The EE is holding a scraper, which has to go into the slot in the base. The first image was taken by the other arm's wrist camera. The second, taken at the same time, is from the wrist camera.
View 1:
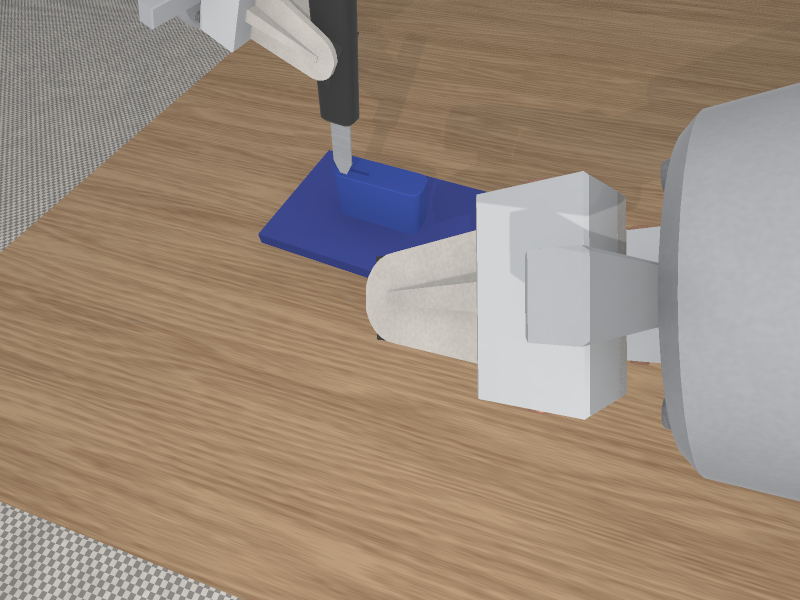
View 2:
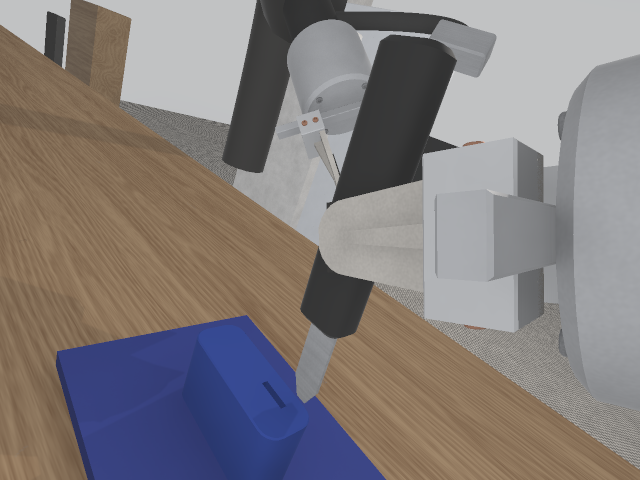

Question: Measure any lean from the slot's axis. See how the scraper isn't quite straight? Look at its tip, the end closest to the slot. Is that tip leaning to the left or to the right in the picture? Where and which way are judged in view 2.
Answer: Right
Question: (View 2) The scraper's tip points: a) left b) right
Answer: b
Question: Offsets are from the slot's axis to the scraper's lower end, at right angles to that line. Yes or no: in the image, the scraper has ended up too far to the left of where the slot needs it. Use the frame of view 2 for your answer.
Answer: No
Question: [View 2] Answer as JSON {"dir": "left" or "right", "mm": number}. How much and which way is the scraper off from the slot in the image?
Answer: {"dir": "right", "mm": 10}
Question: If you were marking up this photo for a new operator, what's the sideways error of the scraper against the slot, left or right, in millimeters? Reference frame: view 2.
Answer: Right, 10 mm
